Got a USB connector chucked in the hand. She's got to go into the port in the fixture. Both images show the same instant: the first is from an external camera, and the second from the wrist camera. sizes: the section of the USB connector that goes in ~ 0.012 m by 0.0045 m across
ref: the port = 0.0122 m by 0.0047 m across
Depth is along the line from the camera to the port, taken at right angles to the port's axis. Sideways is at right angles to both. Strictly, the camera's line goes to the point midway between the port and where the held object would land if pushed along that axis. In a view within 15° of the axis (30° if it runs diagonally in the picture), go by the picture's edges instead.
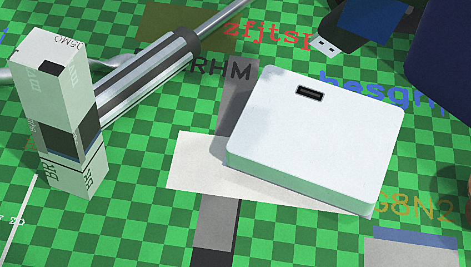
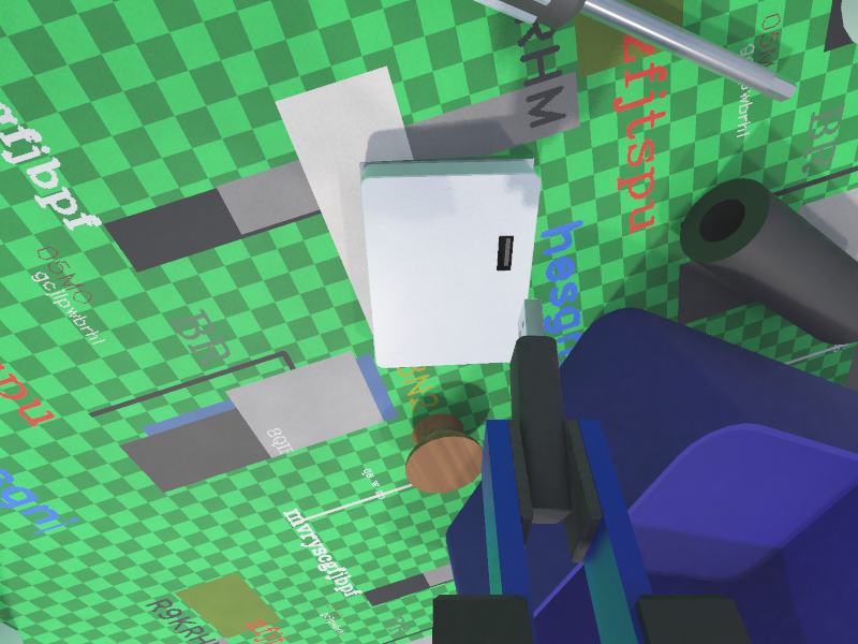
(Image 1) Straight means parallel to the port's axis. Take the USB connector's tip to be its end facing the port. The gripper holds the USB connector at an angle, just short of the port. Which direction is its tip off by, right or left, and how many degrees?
Left, 24 degrees
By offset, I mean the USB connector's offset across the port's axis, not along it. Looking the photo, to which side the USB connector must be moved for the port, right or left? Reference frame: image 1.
Left
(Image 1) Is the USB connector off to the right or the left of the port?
It's off to the right.
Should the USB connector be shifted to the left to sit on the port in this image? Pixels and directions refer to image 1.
Yes
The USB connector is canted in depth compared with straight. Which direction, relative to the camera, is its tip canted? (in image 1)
Away from the camera
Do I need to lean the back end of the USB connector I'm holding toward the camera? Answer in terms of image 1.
No.
